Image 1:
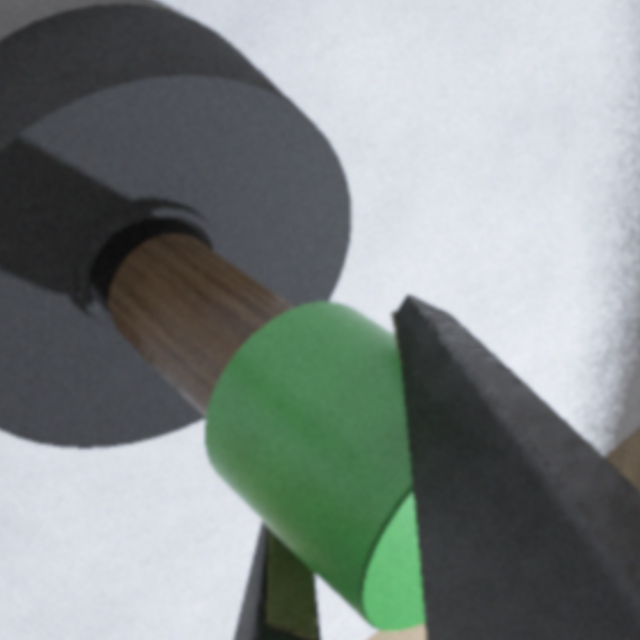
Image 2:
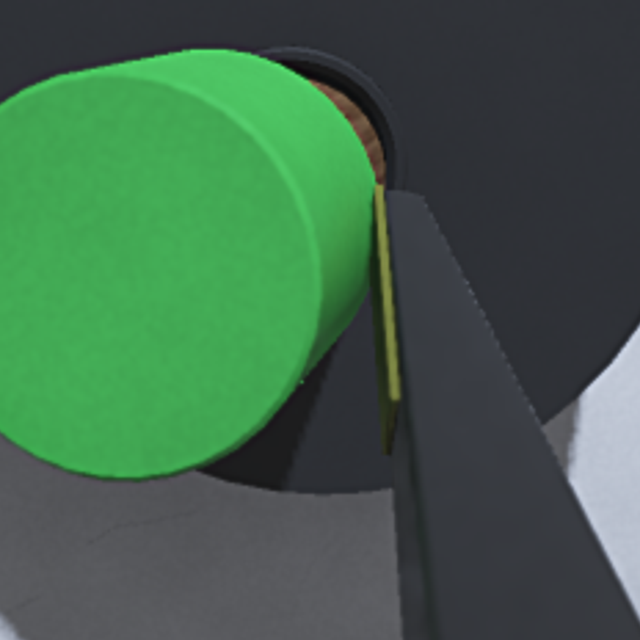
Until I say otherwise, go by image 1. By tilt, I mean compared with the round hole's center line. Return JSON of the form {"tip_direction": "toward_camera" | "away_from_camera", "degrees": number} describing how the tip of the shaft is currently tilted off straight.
{"tip_direction": "away_from_camera", "degrees": 6}
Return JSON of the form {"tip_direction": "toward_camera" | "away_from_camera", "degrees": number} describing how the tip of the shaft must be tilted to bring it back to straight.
{"tip_direction": "toward_camera", "degrees": 6}
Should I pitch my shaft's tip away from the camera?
No.
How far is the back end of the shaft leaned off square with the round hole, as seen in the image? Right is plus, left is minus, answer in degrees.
13°
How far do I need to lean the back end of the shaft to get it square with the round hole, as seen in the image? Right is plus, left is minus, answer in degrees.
-13°
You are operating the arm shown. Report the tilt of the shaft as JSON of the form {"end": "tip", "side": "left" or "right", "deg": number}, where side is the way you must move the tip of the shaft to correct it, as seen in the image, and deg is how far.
{"end": "tip", "side": "right", "deg": 13}
